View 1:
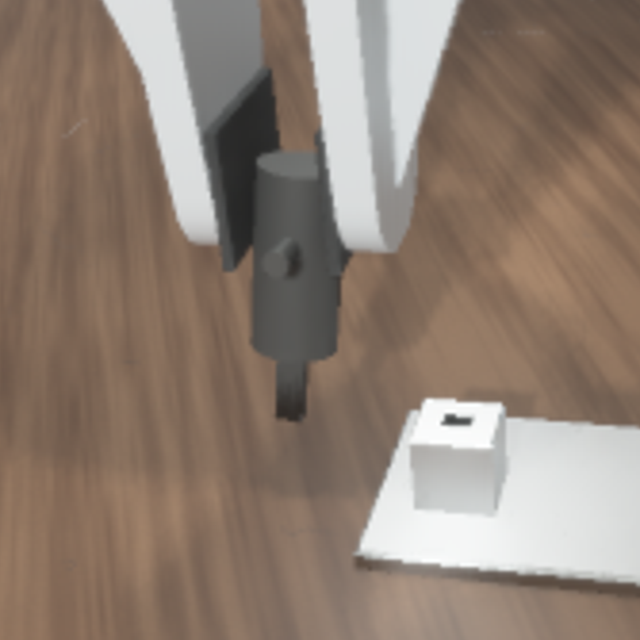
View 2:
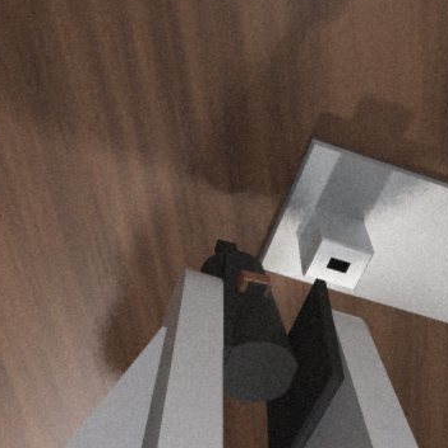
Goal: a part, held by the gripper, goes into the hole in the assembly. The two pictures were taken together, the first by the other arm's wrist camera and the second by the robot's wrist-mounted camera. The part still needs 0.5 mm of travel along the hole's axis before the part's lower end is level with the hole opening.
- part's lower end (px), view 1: (290, 417)
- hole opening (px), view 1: (457, 421)
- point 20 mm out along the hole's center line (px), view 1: (450, 286)
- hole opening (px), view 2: (338, 265)
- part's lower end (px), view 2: (225, 245)
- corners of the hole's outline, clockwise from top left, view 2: (331, 257), (351, 263), (345, 273), (325, 267)
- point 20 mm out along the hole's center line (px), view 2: (355, 338)
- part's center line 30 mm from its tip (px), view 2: (250, 349)
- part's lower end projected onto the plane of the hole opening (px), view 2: (225, 244)
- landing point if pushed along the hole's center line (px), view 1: (290, 420)
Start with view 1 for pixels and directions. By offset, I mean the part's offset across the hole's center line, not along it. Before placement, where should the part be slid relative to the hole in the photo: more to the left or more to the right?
It should be slid more to the right.
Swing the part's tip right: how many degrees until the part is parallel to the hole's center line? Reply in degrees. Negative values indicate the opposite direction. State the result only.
9
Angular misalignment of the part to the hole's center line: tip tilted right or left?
left
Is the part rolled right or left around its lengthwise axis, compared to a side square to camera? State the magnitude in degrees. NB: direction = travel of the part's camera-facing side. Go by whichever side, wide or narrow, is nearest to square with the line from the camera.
Hard to tell from this view: somewhere between 25° left and 29° right. I'd look again from closer, or from another side.
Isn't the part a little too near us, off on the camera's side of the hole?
No
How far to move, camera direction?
4 mm toward the camera.
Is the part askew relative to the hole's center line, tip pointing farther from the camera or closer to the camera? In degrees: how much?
closer, 5°
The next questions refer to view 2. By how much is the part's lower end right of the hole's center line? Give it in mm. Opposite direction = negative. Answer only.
-21
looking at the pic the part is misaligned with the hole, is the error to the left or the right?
to the left
